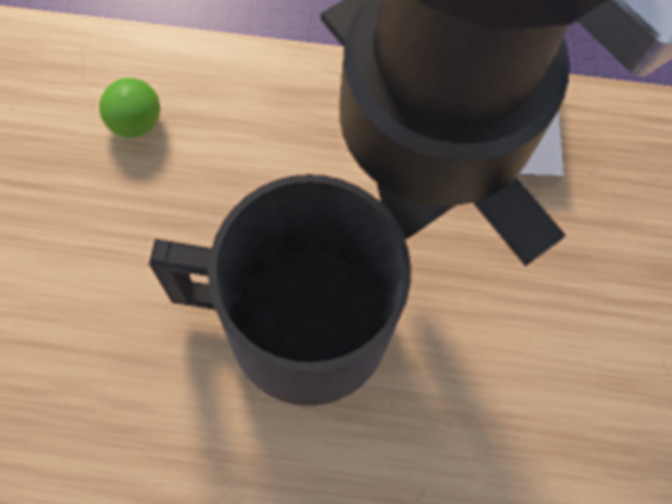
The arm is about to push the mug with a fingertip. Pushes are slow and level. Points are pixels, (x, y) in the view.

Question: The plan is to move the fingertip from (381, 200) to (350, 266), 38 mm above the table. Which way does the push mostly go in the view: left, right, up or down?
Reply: down

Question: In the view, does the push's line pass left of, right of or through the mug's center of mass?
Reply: Right of it

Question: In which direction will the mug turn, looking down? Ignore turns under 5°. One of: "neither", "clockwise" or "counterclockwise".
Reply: clockwise
